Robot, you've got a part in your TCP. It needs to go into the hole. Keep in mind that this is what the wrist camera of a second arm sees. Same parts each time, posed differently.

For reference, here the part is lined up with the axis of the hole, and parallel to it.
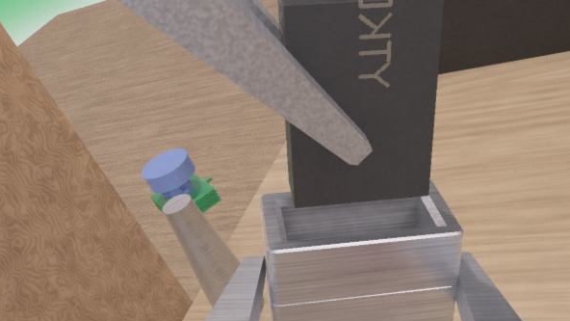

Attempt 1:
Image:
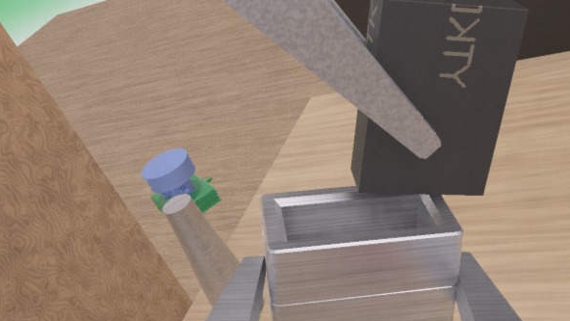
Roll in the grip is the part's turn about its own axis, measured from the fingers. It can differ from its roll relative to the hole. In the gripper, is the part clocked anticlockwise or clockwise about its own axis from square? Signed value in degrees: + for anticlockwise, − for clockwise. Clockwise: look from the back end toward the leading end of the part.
0
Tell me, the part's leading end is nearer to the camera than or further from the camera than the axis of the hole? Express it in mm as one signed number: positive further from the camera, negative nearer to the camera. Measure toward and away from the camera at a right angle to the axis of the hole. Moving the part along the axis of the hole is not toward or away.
7.2
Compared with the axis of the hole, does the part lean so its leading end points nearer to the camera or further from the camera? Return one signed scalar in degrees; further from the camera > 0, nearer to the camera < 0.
-2
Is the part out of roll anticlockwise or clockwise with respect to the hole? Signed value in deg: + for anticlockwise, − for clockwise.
-2
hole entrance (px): [357, 211]
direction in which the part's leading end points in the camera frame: [-0.10, 0.83, 0.55]

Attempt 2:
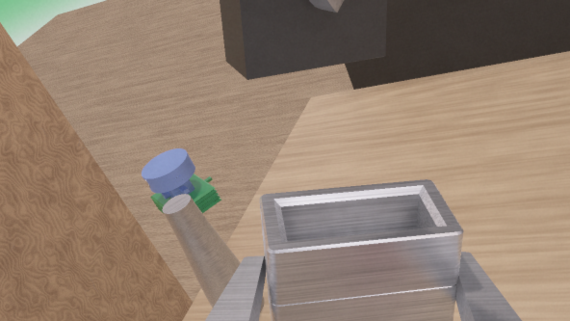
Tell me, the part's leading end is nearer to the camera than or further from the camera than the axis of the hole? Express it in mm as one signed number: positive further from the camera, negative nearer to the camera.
0.9
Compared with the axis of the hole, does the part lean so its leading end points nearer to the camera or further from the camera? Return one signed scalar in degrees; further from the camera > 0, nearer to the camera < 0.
0
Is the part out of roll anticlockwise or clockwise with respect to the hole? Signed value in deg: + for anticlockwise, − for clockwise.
17
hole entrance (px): [357, 211]
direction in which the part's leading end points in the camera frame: [0.01, 0.82, 0.57]

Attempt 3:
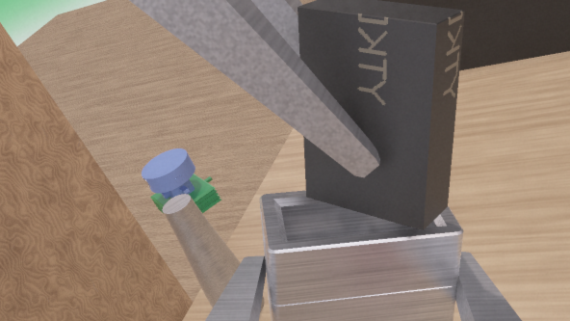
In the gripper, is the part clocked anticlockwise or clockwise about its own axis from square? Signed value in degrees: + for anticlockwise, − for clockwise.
-26
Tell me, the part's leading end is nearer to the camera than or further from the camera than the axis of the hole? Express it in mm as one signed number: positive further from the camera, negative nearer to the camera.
-0.8
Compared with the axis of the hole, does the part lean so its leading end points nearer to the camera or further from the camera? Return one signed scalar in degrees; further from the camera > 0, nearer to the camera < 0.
-1
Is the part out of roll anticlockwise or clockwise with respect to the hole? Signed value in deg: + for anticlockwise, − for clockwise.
-42
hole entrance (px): [357, 211]
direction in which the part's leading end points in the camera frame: [0.02, 0.84, 0.55]

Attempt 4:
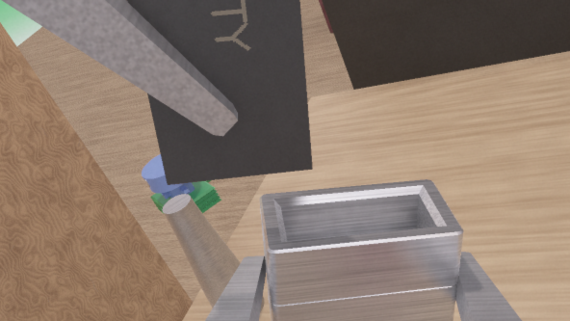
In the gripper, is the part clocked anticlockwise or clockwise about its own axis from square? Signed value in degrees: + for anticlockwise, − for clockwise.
0
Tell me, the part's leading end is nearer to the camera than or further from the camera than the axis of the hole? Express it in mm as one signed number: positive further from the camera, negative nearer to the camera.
-2.2
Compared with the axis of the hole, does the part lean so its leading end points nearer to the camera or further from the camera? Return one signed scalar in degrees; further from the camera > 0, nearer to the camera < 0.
0
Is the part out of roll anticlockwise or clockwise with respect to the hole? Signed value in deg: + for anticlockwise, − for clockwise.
-1
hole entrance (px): [357, 211]
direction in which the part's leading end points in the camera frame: [0.05, 0.83, 0.56]
